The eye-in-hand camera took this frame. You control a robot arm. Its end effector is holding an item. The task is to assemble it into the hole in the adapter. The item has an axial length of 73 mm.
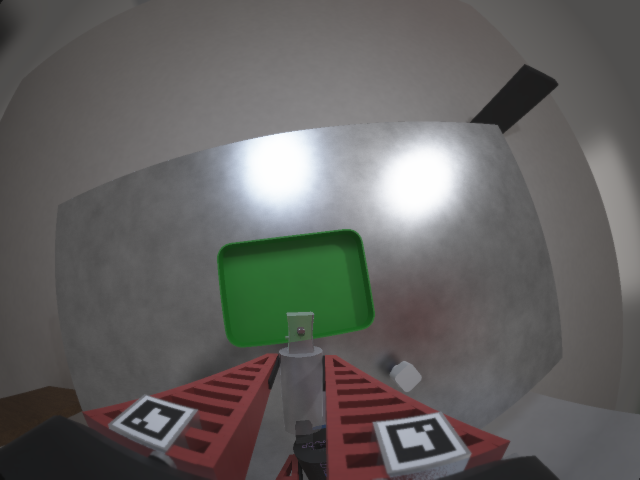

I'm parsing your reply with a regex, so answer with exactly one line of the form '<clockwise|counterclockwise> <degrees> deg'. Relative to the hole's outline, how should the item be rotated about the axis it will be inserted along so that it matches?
clockwise 12.8 deg
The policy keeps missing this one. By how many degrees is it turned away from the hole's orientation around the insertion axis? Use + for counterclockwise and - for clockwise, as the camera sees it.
12.8°
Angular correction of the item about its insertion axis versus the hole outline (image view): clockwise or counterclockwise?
clockwise
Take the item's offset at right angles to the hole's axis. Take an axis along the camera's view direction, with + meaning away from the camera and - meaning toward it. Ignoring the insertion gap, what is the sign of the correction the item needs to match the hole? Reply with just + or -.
-
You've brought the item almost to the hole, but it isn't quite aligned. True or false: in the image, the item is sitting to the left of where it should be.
True
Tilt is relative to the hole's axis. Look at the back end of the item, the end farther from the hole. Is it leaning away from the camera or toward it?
Toward it
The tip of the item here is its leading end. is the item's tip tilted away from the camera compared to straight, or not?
yes
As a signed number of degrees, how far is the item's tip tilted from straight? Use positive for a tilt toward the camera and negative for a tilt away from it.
-5.2°
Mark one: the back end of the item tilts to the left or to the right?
right
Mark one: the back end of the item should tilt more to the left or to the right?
left
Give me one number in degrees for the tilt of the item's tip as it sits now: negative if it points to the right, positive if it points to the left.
+14.3°
